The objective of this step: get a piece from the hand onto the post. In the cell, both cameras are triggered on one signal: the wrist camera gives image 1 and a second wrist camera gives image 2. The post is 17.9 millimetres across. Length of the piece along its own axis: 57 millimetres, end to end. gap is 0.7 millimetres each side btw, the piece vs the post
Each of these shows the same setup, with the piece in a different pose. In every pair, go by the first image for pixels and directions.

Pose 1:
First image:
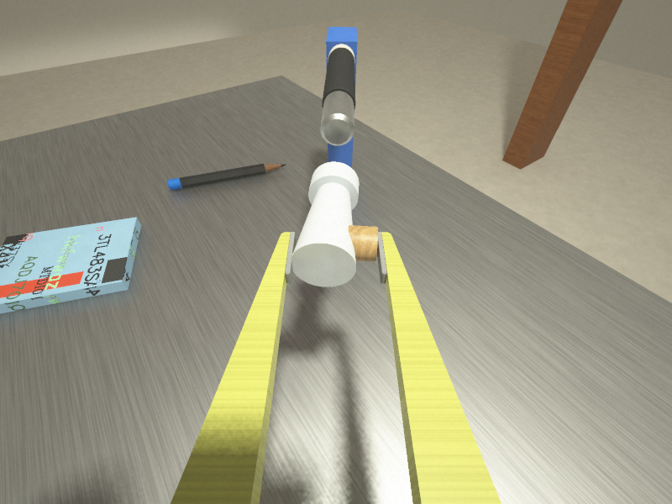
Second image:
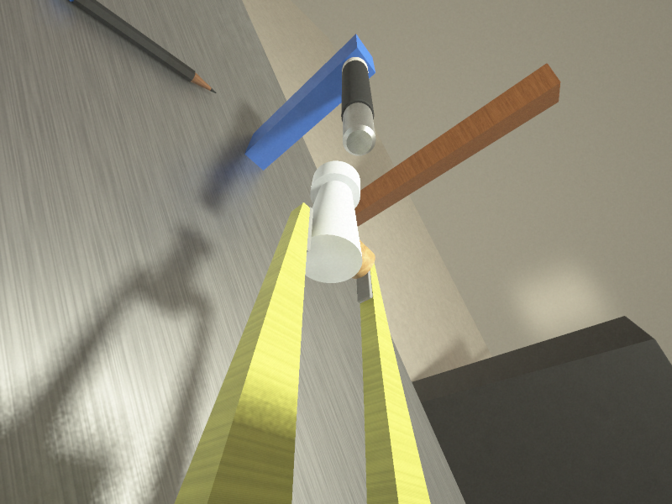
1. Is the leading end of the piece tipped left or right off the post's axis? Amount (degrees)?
3° right

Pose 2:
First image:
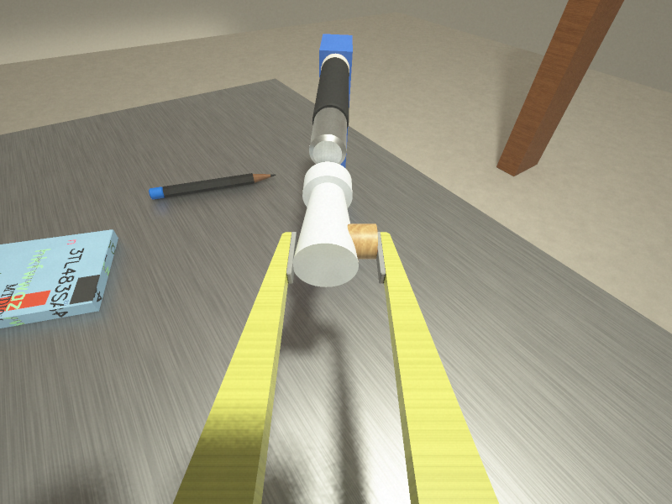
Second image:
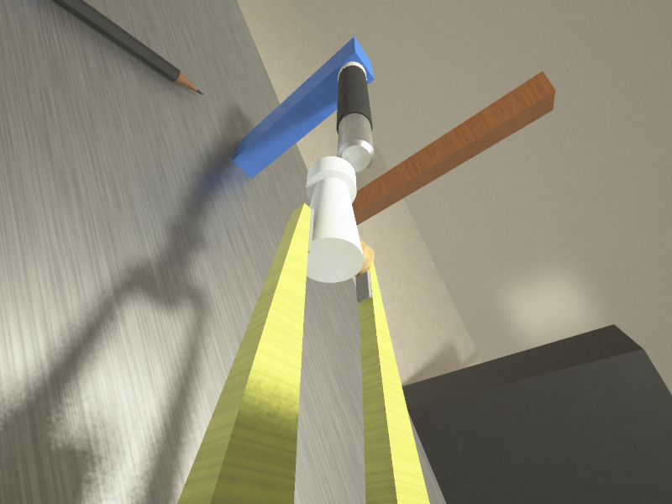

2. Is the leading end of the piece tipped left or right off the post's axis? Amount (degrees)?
2° left
